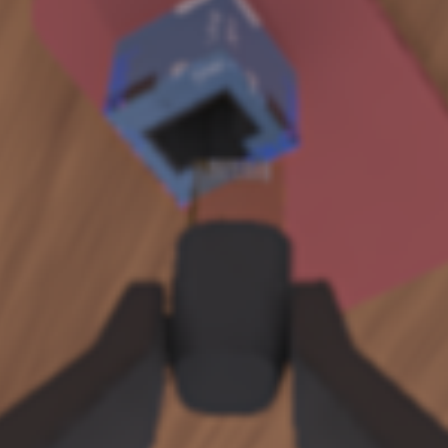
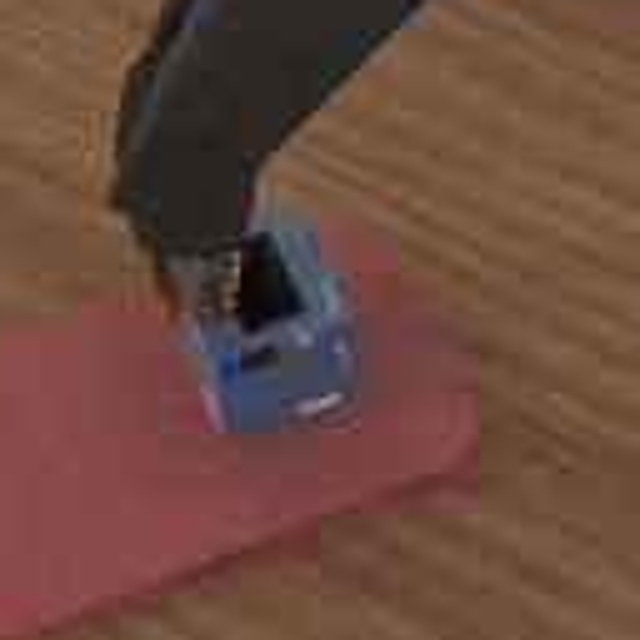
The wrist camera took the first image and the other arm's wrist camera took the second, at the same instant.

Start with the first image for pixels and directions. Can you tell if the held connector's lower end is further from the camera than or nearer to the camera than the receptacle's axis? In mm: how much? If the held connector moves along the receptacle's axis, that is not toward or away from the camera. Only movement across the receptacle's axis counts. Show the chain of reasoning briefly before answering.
The first image: tip at [240, 180], receptacle at [201, 132]
The second image: tip at [209, 292], receptacle at [256, 282]
Let g be the gap along the axis, d the offset away from the first image's camera, and s the offset to the right in the first image
s ≈ 5.3 mm
In the first image it looks 5.8 mm out along the axis: 0.58 g + 0.81 d - 0.02 s = 5.8
In the second image it looks -5.8 mm across the axis (right is positive): -0.95 d - 0.32 s = -5.8
Solving: g = 4.1 mm, d = 4.3 mm
Answer: further, 4.3 mm
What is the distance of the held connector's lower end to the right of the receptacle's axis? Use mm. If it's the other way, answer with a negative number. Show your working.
Tip at [240, 180], receptacle at [201, 132]
Gap along the axis ≈ 4.2 mm
Pushed straight in, it lands at [241, 160]
Its miss has a component of 40.9 px to the right
Scale that way ≈ 7.66 px/mm
Offset = 40.9 / 7.66 = 5.3 mm
Answer: 5.3
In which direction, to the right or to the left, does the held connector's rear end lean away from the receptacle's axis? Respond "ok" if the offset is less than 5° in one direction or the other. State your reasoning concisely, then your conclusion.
Tip at [240, 180]
30 mm back along its center line: [228, 348]
If it were straight, that would be at [235, 341]
The difference has a component of 6.8 px to the left
At about 8.87 px/mm, that's 6.8 / 8.87 = 0.8 mm
Its rear end leans asin(0.8 / 30) = 2° that way, so its tip points to the right
Answer: ok
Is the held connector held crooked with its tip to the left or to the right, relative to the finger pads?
right
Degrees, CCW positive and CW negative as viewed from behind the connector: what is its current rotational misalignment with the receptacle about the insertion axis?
-31°
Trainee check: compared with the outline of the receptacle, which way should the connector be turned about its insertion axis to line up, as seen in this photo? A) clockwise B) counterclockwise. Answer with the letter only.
B
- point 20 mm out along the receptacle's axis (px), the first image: [194, 230]
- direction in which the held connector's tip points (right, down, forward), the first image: [0.08, -0.54, 0.84]
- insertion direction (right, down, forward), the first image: [0.06, -0.51, 0.86]
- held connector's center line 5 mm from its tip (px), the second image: [204, 267]
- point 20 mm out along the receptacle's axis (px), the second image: [245, 181]
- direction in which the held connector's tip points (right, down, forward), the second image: [0.07, 0.54, 0.84]
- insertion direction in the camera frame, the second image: [0.05, 0.52, 0.86]
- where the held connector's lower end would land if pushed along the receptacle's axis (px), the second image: [211, 312]
